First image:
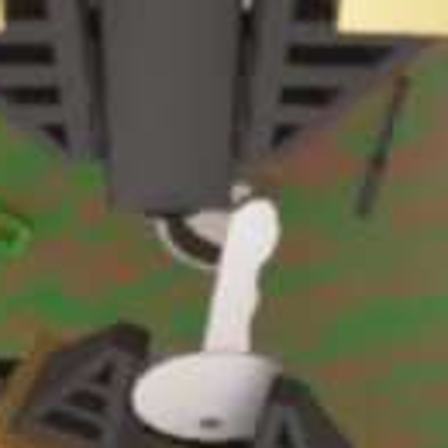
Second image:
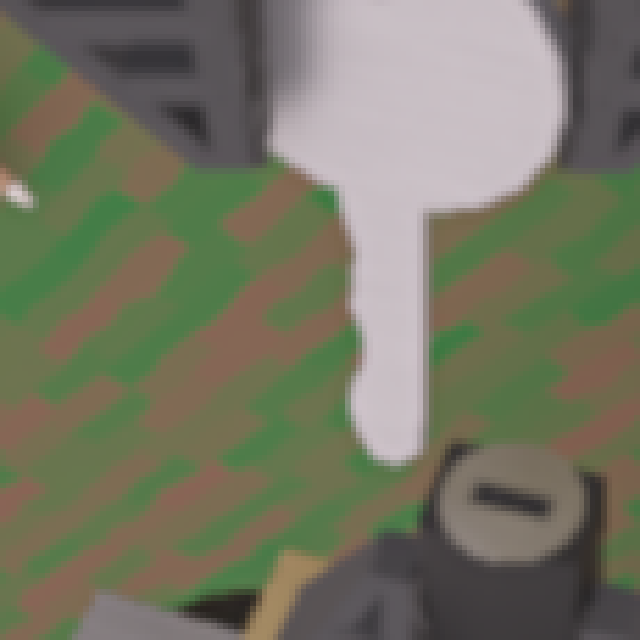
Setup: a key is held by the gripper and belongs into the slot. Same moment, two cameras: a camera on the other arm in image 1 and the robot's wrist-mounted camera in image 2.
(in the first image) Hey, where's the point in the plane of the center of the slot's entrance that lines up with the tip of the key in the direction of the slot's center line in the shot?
(262, 181)
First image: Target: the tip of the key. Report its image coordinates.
(260, 195)
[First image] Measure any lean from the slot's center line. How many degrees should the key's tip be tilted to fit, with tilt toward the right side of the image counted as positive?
-5°
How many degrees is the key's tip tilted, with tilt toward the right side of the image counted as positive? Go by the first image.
5°
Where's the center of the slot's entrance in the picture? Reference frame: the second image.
(511, 500)
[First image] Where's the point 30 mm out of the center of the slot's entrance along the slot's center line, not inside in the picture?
(169, 325)
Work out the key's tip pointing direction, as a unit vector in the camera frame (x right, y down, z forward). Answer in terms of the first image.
[0.09, -0.64, -0.76]
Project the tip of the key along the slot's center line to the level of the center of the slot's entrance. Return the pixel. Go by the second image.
(391, 469)
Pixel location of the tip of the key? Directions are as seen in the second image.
(389, 452)
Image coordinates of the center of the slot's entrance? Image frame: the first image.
(169, 181)
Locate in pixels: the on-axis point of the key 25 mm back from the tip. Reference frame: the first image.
(234, 314)
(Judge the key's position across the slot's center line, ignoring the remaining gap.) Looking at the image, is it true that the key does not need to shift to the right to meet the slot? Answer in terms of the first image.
Yes
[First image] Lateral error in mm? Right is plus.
11.3 mm
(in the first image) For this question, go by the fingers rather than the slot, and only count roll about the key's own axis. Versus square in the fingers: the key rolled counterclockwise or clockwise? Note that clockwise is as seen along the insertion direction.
Clockwise
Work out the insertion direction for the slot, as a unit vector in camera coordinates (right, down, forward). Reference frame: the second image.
[0.07, 0.69, 0.72]
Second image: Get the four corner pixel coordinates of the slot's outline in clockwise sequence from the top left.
(477, 480), (555, 499), (547, 521), (468, 502)
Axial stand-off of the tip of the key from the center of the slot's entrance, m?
0.0026 m
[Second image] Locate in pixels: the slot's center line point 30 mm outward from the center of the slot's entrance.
(497, 265)
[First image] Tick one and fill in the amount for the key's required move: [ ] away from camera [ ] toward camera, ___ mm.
Toward camera, 0.9 mm
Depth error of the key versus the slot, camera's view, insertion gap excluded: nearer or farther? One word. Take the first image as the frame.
farther
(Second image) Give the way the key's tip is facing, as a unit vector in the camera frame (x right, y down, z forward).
[-0.01, 0.67, 0.74]
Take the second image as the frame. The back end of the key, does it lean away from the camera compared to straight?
No
